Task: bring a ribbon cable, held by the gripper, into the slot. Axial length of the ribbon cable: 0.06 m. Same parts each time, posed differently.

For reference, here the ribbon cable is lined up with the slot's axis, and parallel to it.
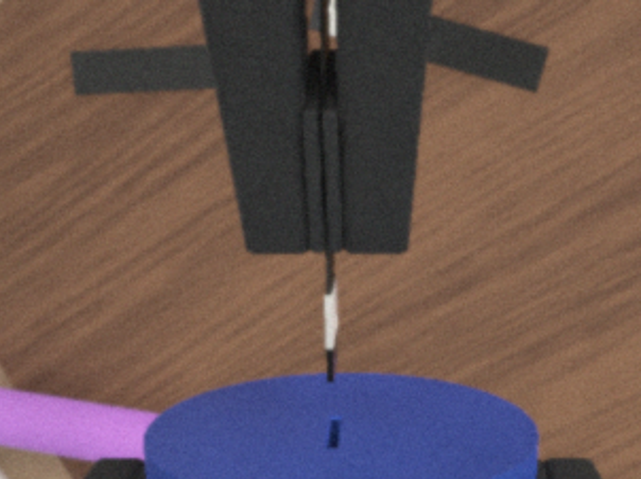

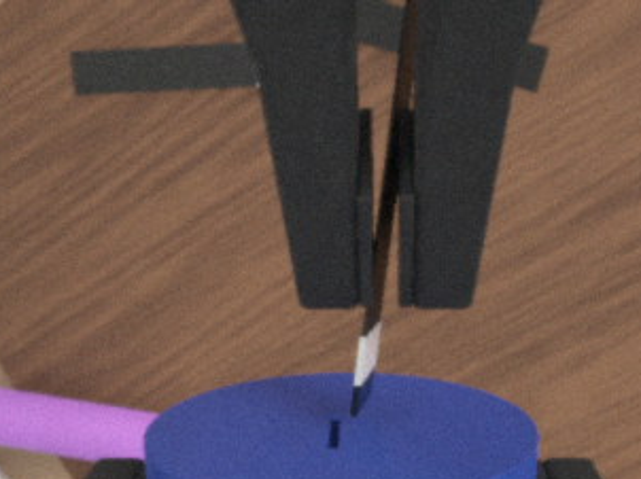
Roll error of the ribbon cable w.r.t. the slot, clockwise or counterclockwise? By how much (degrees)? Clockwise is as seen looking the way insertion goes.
10° clockwise

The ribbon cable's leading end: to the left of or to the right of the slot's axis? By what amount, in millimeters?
3.5 mm right

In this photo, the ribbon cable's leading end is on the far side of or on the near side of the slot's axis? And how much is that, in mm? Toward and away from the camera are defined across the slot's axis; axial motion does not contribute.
3.8 mm to the far side

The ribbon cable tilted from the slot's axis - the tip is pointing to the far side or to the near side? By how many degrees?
0°

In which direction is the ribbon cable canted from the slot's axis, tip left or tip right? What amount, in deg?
8° left

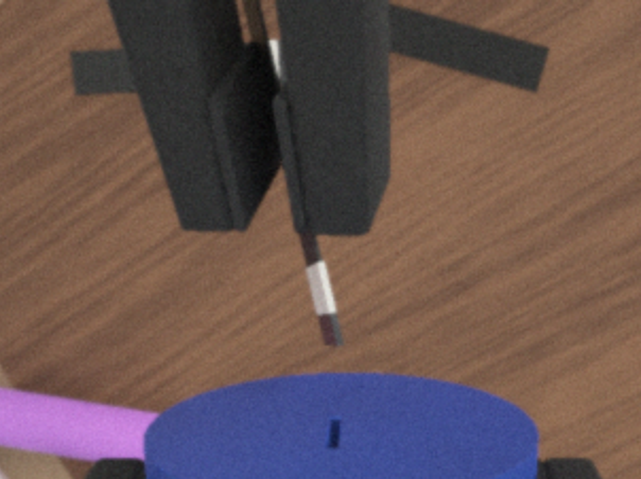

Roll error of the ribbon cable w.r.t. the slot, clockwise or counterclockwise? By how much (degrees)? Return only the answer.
14° counterclockwise

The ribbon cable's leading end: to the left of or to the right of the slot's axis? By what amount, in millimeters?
0.2 mm right

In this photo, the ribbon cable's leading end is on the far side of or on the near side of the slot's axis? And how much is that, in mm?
4.7 mm to the far side

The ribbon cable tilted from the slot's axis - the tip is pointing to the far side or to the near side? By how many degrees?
12° to the near side

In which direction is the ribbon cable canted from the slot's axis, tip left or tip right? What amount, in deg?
13° right

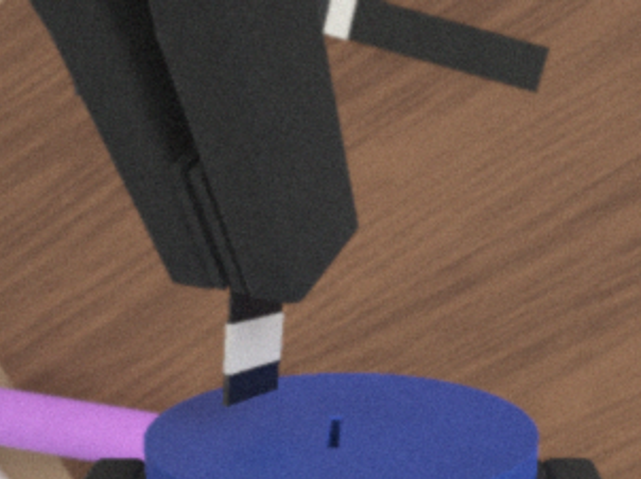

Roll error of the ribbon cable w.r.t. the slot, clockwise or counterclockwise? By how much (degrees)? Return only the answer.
29° clockwise

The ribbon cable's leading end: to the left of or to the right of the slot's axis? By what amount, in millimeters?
10.1 mm left

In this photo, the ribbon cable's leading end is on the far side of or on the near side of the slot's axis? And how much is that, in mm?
3.0 mm to the far side

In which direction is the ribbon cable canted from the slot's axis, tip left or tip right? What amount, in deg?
7° left

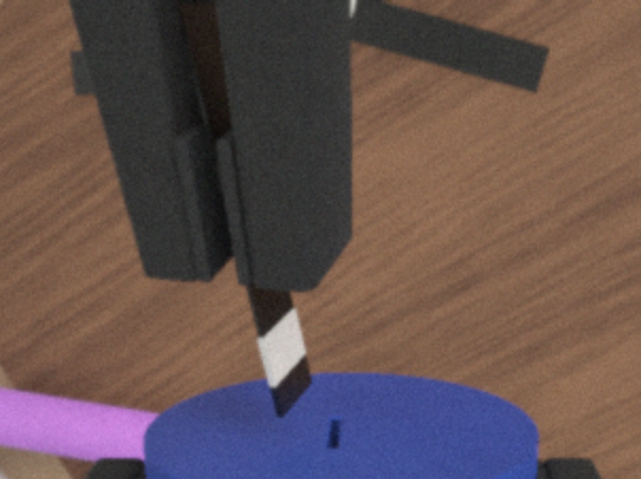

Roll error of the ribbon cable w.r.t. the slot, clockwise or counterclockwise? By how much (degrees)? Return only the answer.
16° clockwise

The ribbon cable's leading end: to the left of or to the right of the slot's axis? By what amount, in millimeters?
4.6 mm left

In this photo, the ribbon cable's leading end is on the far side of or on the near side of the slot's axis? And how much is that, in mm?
1.0 mm to the far side

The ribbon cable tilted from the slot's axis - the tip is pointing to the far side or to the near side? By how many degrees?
4° to the far side

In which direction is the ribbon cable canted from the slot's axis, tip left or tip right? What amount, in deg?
11° right

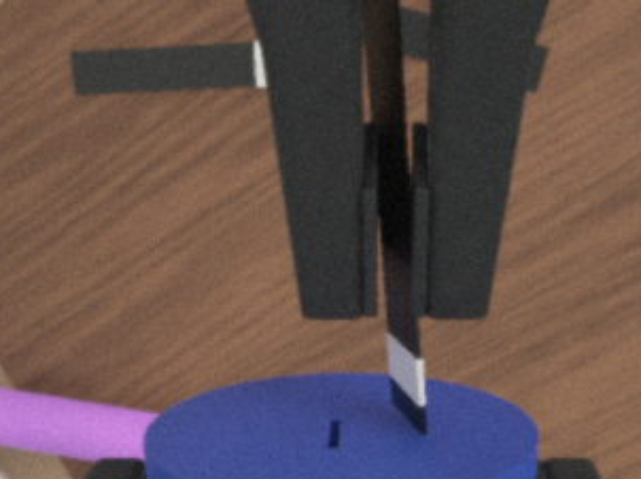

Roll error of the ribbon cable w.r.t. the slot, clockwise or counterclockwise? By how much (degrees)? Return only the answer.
19° counterclockwise

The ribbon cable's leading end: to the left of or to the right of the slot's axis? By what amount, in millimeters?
9.5 mm right

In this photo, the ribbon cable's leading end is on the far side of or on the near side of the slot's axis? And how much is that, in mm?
3.1 mm to the far side

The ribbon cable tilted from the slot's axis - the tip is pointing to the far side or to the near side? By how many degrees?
8° to the far side

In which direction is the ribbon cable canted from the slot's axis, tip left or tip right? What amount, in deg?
5° right

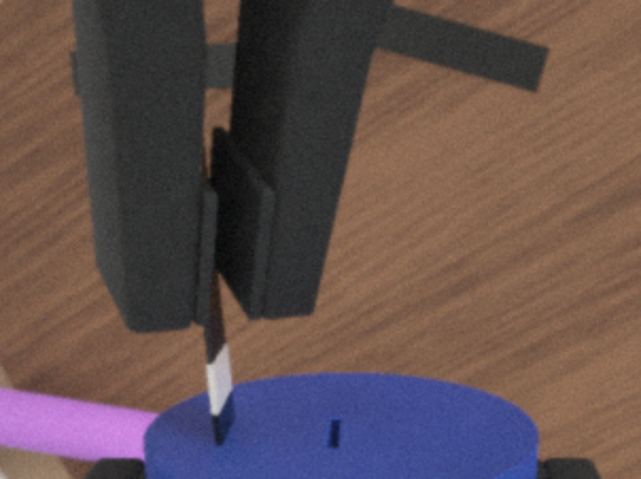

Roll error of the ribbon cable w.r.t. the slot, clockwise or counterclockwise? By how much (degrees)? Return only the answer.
0°

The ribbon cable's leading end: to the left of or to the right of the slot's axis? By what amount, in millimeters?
13.4 mm left

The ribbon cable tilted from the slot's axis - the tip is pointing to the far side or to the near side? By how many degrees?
0°

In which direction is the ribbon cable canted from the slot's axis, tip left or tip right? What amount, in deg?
2° right

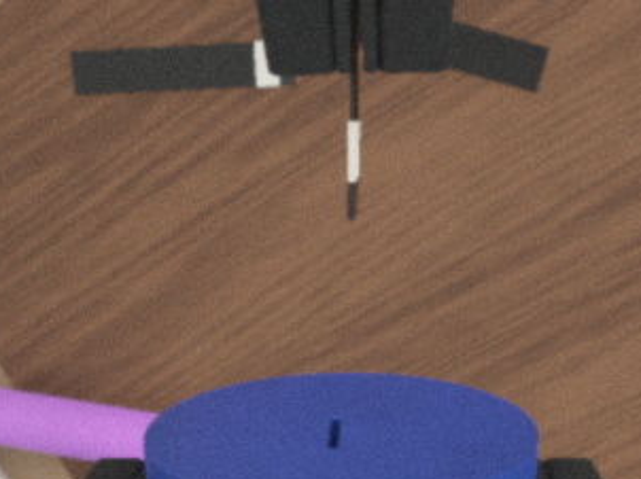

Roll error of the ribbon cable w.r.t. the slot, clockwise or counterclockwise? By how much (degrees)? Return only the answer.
1° clockwise

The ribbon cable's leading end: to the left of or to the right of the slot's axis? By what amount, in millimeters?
2.7 mm right

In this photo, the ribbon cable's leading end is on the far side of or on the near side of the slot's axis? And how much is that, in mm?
0.2 mm to the far side

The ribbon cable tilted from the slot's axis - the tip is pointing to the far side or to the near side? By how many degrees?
1° to the near side

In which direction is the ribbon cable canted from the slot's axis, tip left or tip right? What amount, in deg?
2° left
